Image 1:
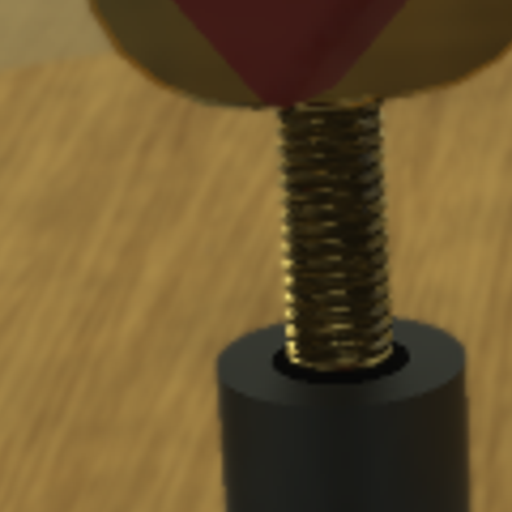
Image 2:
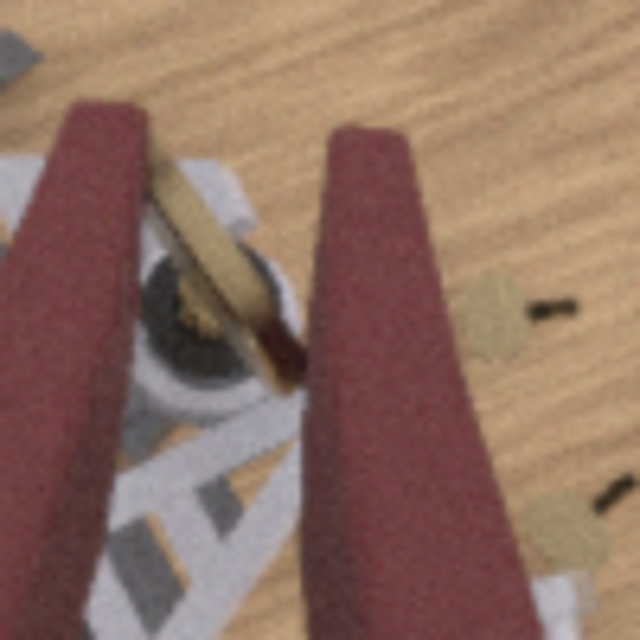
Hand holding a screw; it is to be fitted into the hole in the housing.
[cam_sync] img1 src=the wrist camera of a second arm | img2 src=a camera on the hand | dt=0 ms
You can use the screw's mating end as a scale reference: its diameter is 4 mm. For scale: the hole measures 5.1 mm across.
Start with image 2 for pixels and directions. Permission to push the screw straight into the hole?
Yes. It's lined up and straight, so guide it straight in.
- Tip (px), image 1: (340, 354)
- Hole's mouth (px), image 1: (340, 358)
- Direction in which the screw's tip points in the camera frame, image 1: [0.05, 0.94, 0.33]
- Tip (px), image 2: (211, 306)
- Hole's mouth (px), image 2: (211, 306)
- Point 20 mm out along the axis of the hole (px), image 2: (213, 257)
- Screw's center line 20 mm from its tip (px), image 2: (213, 257)
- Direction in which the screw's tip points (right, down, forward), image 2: [-0.11, 0.12, 0.99]
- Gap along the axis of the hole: 0.2 mm
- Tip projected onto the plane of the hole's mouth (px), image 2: (211, 306)
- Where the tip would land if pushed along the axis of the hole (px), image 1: (340, 358)
